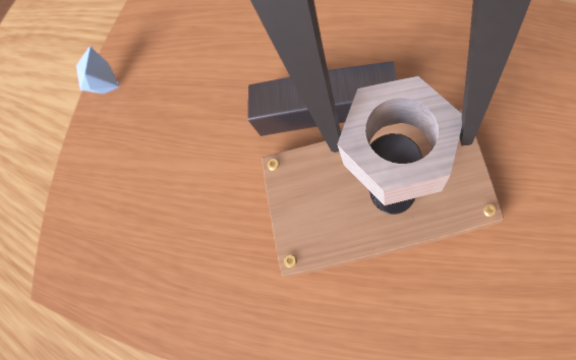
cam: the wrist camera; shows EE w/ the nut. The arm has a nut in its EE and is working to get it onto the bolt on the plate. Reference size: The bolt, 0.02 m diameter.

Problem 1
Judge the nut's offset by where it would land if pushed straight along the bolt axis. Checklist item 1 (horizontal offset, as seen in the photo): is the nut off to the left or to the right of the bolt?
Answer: Right
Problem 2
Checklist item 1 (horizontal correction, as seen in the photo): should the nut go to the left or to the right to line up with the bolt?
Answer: Left
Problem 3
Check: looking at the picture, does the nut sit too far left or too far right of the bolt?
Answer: Too far right
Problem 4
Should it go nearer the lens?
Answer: Yes
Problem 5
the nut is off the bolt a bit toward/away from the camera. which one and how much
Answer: away, 2.3 mm
